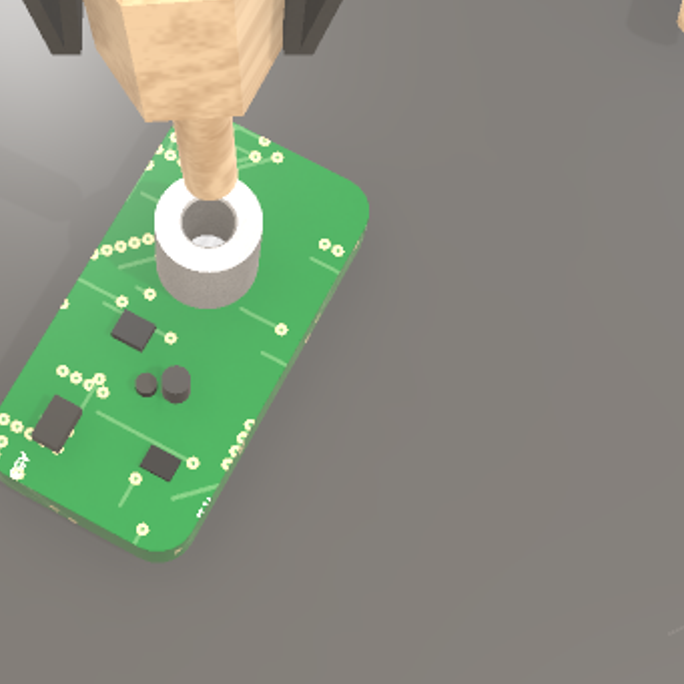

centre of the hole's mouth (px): (208,221)
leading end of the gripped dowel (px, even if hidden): (210,177)
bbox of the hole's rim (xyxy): [182, 197, 235, 245]
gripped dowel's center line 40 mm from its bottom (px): (189,25)
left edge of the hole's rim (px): (182,220)
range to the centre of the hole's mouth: 23.0 cm
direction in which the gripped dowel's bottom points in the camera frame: [0.08, 0.21, 0.97]
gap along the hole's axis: 14.2 mm
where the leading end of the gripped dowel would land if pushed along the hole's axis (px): (209,221)
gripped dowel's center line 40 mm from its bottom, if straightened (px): (216,18)

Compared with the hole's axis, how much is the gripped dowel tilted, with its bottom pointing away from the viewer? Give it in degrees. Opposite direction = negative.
1

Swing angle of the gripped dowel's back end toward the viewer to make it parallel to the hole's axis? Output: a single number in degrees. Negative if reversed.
-1
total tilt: 5 degrees
